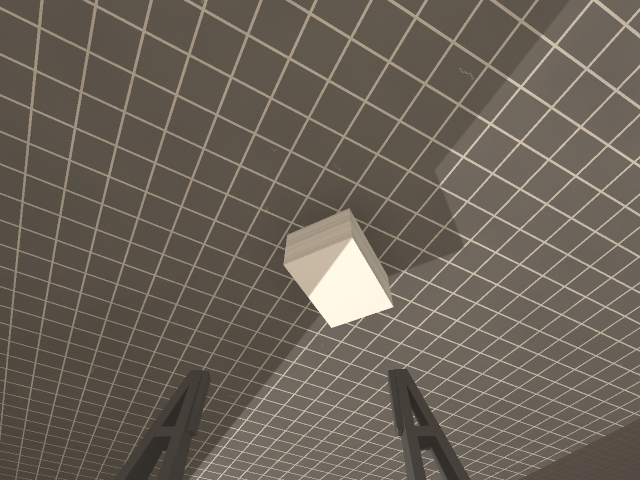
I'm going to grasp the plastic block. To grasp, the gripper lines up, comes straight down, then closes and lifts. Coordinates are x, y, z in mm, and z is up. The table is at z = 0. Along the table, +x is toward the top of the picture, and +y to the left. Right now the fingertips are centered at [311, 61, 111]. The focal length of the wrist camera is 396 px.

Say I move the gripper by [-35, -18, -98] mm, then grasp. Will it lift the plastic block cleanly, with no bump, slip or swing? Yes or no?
Yes

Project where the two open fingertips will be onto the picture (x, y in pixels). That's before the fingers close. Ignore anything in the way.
[288, 263] and [390, 262]
